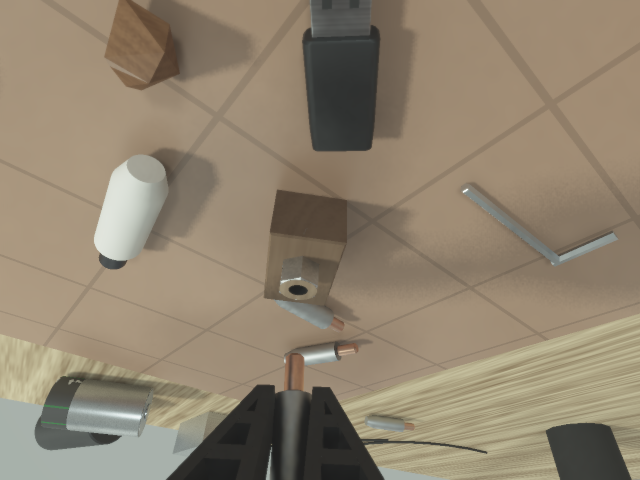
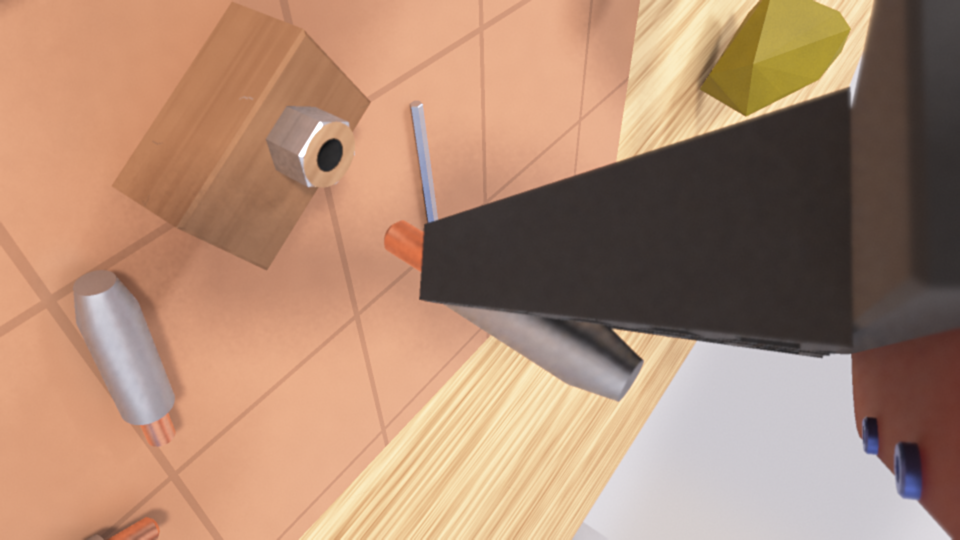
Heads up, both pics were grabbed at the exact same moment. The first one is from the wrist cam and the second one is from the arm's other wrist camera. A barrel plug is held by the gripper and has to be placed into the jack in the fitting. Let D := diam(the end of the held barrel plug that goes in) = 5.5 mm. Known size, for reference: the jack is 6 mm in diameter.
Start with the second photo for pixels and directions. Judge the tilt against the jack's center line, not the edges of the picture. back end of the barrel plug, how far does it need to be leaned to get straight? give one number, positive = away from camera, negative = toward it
-3°
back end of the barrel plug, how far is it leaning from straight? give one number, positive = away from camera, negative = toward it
+3°
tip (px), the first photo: (295, 355)
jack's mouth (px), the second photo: (330, 155)
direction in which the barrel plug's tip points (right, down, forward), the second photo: [-0.79, -0.48, 0.39]
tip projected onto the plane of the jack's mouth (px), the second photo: (314, 191)
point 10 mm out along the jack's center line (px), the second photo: (373, 176)
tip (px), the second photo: (392, 233)
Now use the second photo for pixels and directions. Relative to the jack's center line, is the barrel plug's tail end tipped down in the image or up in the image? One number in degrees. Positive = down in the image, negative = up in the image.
3
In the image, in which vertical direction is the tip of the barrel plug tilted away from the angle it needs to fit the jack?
Up
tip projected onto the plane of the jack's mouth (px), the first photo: (300, 301)
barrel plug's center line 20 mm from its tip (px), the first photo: (292, 431)
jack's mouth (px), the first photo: (298, 290)
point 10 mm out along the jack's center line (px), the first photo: (295, 319)
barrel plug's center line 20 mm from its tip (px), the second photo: (493, 296)
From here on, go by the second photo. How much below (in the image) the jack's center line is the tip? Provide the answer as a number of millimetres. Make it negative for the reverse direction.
7
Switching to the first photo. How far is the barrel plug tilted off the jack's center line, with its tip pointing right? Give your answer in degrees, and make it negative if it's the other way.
-3
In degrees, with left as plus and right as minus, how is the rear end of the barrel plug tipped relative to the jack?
-3°
